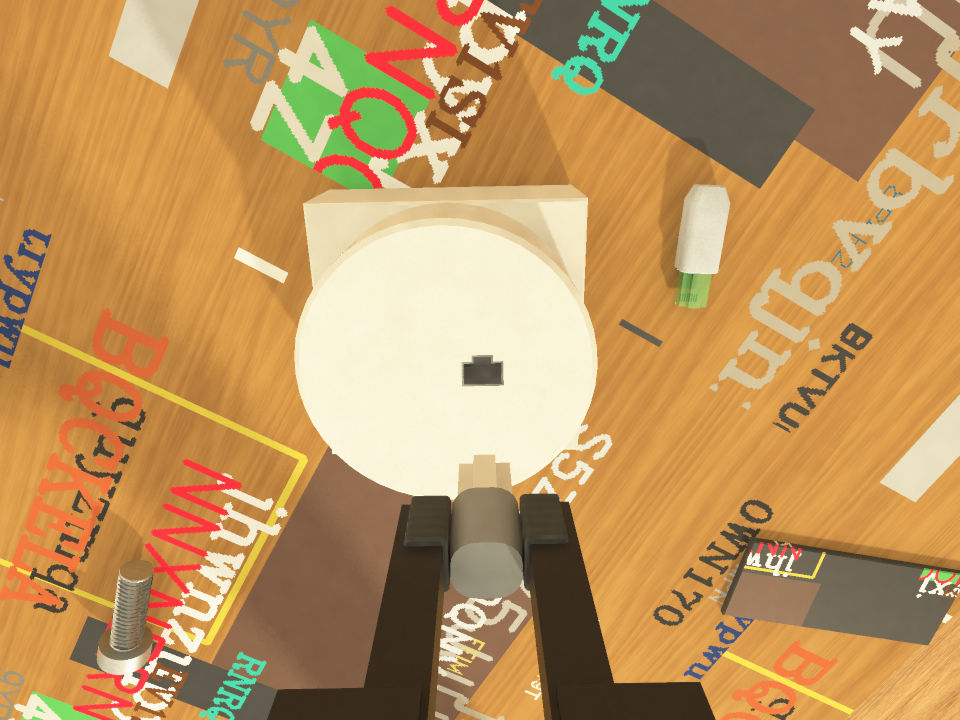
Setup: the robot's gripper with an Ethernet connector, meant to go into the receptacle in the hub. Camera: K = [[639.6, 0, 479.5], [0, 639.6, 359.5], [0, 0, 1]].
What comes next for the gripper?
It's lined up and straight, so slide it straight in.
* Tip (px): x=484, y=474
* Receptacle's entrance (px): x=482, y=373
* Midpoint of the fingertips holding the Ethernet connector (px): x=485, y=519
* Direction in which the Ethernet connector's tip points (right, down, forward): [0.00, -0.36, 0.93]
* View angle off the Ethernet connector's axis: 31 degrees

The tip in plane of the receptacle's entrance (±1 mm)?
No
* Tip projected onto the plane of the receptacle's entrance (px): x=482, y=374
